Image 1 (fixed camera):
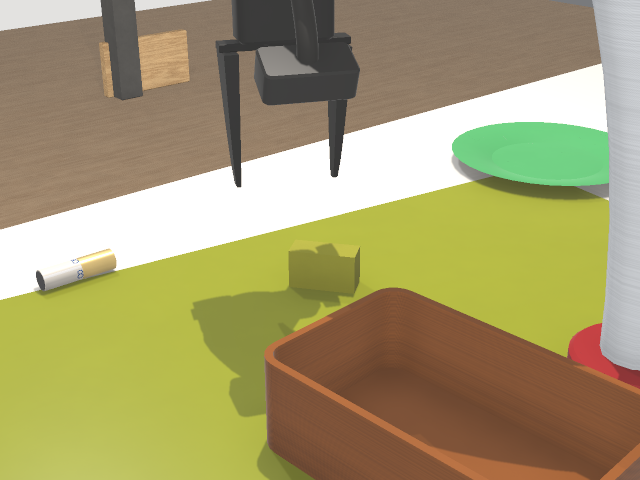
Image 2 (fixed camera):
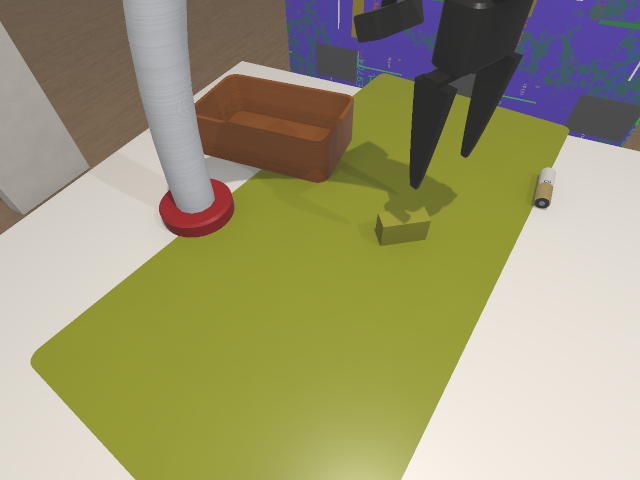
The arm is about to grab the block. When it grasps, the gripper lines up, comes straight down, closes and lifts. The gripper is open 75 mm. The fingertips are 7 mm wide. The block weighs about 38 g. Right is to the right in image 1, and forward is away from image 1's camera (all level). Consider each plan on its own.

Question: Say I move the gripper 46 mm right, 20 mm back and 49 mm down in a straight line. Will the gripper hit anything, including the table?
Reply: No

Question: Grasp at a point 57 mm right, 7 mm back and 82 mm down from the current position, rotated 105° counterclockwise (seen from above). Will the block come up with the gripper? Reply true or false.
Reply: false

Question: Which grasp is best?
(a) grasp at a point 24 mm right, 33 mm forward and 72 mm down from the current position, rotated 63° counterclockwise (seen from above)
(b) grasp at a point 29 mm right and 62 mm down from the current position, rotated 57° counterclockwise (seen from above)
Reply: (b)

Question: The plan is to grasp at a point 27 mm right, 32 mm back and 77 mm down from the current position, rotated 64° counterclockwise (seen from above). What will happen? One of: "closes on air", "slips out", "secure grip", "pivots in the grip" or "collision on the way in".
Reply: collision on the way in

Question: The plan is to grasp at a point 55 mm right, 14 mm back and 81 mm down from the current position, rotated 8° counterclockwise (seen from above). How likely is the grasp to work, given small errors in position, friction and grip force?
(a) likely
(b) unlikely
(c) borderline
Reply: b

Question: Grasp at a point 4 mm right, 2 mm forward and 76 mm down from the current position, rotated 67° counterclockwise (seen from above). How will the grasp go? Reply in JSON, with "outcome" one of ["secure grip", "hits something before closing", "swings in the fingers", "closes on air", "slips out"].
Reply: {"outcome": "secure grip"}

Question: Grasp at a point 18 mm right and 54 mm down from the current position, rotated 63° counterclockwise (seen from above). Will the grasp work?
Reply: No

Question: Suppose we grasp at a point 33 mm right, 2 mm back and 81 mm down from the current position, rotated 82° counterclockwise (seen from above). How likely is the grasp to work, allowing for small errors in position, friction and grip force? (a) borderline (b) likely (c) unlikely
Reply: b

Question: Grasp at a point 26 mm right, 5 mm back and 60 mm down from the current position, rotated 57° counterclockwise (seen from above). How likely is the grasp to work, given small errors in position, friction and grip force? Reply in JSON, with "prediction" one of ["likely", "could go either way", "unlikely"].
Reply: {"prediction": "could go either way"}

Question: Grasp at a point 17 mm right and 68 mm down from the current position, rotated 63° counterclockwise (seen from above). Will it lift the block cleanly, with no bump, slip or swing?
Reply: Yes.
